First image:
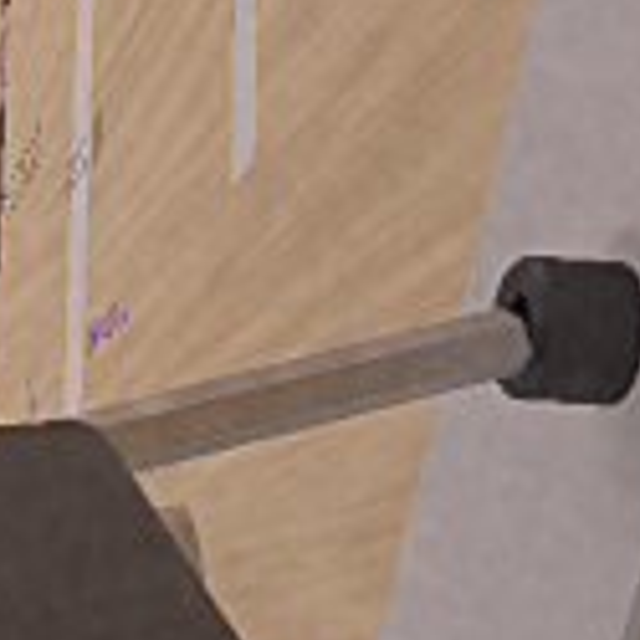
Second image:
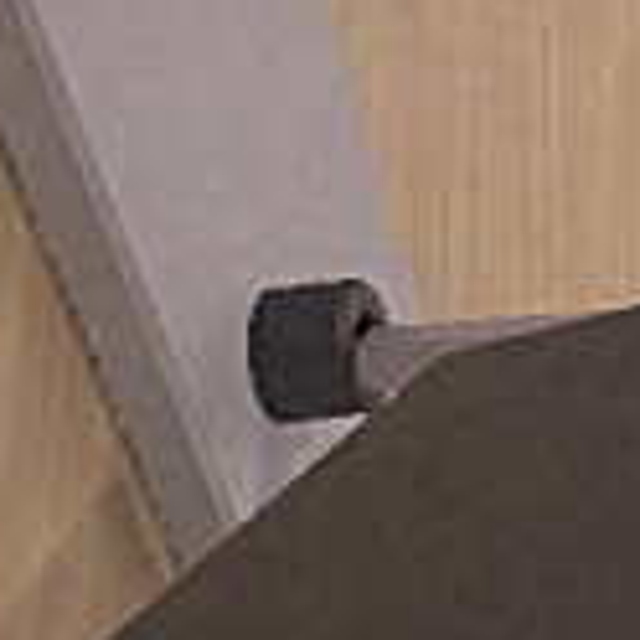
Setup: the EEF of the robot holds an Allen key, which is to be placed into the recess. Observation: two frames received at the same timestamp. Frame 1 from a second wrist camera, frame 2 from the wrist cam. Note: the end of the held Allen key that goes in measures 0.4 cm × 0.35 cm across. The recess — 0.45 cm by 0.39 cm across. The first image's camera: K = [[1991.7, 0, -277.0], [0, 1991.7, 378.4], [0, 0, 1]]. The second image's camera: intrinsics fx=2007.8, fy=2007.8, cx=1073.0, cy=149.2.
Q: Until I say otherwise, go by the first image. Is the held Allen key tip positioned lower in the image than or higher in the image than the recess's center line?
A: lower
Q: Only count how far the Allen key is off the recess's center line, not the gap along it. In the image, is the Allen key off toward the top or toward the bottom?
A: Bottom
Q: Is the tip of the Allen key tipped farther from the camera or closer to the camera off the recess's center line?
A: farther
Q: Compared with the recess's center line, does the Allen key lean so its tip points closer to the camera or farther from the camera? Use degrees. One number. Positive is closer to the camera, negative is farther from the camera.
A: -14
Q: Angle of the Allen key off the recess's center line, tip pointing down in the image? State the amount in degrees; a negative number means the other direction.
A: -16
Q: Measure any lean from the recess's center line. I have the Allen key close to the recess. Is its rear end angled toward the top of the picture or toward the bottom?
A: Bottom
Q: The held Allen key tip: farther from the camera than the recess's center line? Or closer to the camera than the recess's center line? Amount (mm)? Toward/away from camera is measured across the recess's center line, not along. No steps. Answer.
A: closer, 2 mm
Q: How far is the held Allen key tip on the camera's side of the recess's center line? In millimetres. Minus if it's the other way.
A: 2
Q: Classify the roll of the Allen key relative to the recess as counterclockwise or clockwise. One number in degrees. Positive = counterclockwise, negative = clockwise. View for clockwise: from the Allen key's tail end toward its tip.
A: 0
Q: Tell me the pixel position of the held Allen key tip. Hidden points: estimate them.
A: (512, 339)
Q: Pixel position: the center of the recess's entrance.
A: (514, 327)
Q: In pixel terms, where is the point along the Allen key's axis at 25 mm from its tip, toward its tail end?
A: (121, 439)
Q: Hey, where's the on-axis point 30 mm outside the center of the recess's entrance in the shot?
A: (6, 293)
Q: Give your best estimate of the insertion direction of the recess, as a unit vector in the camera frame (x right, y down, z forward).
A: [1.00, 0.07, 0.00]
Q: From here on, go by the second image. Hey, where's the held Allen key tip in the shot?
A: (373, 360)
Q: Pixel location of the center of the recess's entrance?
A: (369, 345)
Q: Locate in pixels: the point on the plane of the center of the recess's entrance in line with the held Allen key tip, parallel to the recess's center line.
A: (361, 361)
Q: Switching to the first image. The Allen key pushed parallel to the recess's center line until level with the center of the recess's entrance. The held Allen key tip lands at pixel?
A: (524, 340)
